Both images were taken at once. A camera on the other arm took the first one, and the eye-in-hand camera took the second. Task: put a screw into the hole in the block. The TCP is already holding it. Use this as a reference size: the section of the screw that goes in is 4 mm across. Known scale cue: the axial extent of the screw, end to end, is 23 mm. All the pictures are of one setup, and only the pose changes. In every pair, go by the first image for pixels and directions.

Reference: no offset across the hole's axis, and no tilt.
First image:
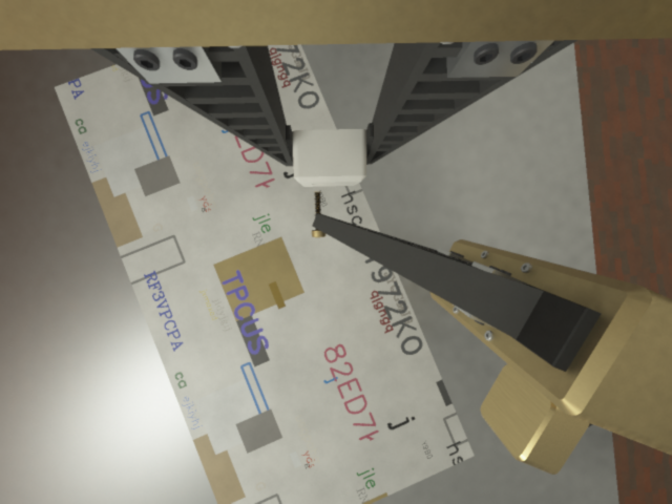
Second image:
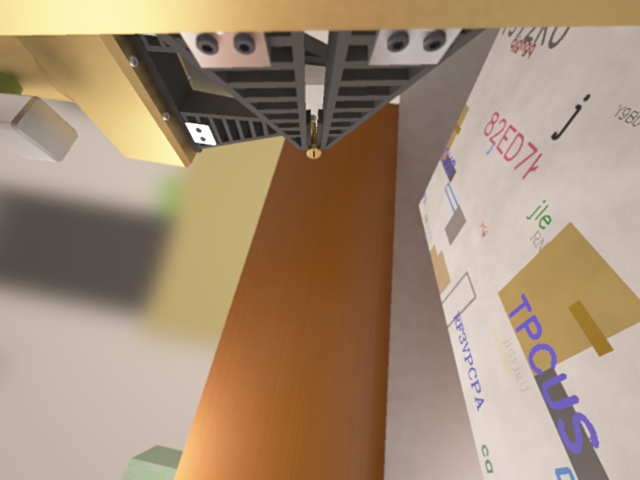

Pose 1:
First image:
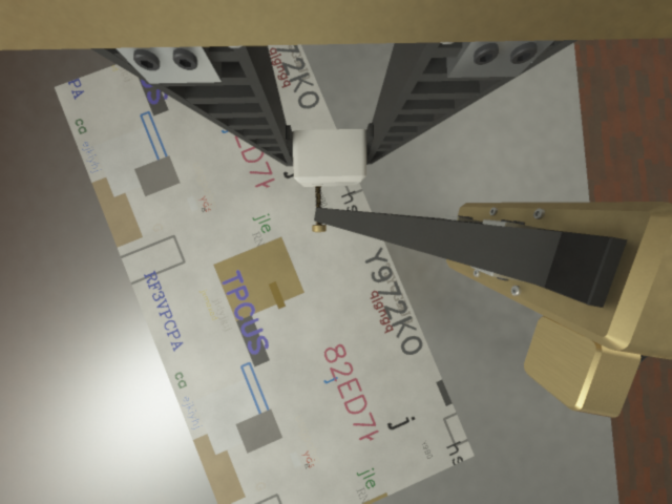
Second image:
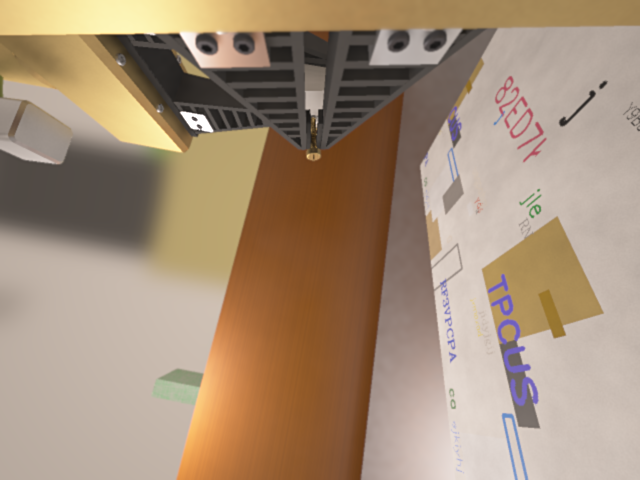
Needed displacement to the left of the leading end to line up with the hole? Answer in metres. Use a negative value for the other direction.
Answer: +0.0004
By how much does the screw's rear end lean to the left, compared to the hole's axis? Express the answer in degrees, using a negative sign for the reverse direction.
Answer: +0.2
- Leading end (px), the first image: [318, 186]

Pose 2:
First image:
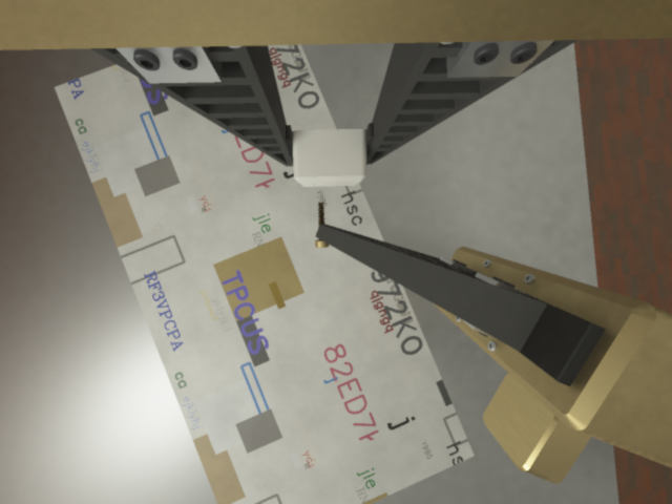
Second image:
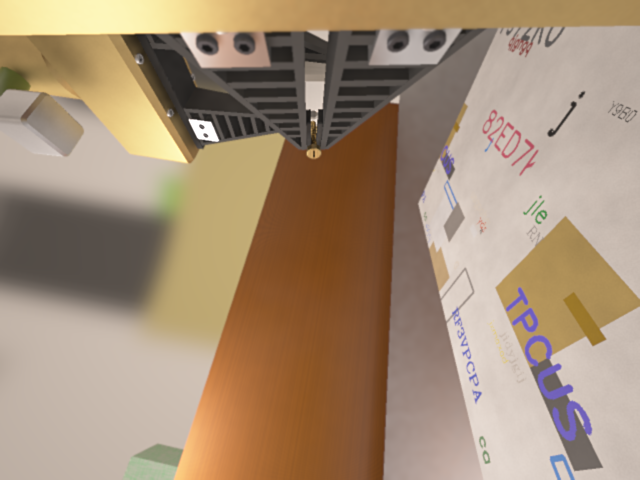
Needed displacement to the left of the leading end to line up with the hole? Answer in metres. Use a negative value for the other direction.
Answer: +0.0017
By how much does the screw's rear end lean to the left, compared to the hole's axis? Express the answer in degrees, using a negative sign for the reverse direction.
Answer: 0.0
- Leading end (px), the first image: [321, 202]
